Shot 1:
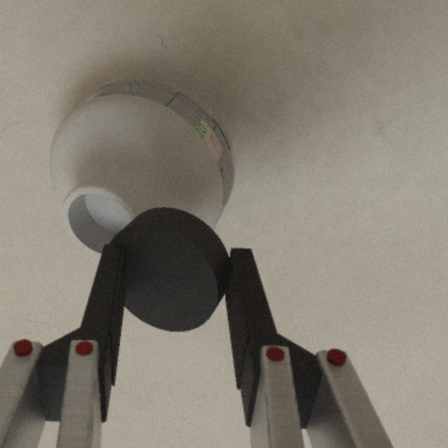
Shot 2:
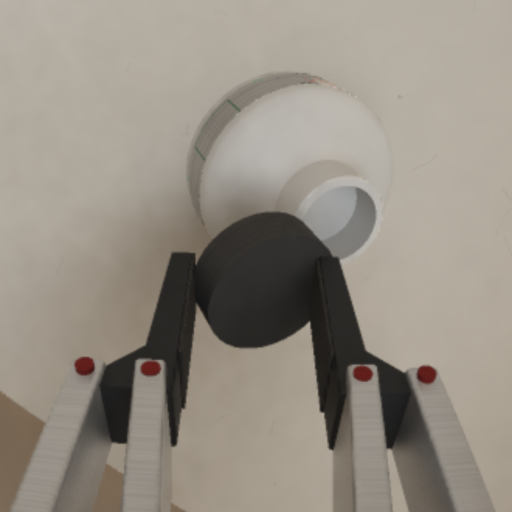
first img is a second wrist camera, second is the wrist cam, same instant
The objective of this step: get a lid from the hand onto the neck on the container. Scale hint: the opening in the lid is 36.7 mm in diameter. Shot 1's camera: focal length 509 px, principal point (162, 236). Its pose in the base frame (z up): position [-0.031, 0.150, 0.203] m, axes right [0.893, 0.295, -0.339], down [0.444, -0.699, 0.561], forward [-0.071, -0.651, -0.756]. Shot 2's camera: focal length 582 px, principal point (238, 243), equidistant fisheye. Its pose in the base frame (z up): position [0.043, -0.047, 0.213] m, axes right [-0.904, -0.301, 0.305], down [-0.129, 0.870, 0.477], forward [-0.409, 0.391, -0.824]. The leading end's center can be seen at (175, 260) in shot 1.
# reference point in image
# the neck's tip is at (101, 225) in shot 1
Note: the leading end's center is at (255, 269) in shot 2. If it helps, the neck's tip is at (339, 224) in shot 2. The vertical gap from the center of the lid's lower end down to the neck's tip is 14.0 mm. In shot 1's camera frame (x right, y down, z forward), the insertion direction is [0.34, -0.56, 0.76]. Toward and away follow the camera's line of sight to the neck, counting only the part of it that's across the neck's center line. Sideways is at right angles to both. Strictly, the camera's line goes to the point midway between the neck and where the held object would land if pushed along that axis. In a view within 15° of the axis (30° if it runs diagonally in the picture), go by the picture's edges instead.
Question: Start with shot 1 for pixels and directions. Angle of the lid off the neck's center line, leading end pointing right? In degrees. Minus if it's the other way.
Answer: 8

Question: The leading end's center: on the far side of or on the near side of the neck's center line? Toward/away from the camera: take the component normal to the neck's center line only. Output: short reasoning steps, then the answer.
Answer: Shot 1: leading end at (175, 260), neck at (101, 225)
Shot 2: leading end at (255, 269), neck at (339, 224)
Let g be the gap along the axis, d the offset away from shot 1's camera, and s the offset to the right in shot 1
s ≈ 30.3 mm
In shot 1 it looks -6.3 mm out along the axis: 0.69 g + 0.72 d - 0.08 s = -6.3
In shot 2 it looks -28.0 mm across the axis (right is positive): 0.94 d - 0.33 s = -28.0
Solving: g = 14.4 mm, d = -19.2 mm
So: Near side

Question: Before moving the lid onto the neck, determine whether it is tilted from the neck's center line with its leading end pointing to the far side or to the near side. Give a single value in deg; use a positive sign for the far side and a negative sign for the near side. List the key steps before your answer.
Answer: If it were straight, the lid would be seen about 43° from end-on
It's seen about 40° from end-on
Its tail end leans 43 - 40 = 3° to the near side, so its leading end points to the far side
So: 3
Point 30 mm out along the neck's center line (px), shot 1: (64, 272)
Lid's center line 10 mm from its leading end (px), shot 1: (163, 275)
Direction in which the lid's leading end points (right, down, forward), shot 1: [0.43, -0.45, 0.78]
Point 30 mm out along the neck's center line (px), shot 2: (382, 269)
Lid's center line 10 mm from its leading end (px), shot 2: (269, 288)
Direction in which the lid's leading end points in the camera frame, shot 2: [-0.40, -0.55, 0.74]
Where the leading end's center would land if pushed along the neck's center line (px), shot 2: (241, 247)
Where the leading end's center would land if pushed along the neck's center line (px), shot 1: (187, 238)
